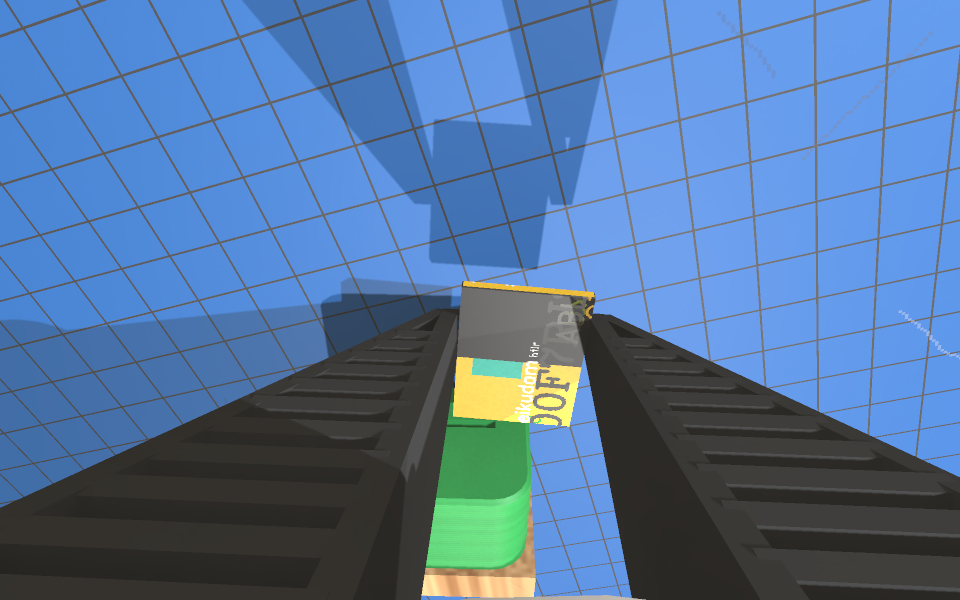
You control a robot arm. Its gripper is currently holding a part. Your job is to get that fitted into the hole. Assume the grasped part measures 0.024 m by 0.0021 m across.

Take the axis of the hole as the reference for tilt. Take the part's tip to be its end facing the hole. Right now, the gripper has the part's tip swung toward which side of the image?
Left
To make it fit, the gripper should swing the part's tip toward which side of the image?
Right
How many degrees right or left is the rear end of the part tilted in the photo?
3° right.
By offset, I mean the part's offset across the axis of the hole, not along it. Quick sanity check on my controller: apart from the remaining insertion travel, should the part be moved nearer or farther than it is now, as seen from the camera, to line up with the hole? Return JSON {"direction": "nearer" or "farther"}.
{"direction": "farther"}
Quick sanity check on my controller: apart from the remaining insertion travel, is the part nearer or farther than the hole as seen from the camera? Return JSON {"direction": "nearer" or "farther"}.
{"direction": "nearer"}
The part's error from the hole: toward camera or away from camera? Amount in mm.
Toward camera, 12.5 mm.
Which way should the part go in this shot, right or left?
It should go left.
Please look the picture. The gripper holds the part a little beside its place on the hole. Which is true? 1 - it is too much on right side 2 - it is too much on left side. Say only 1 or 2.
1
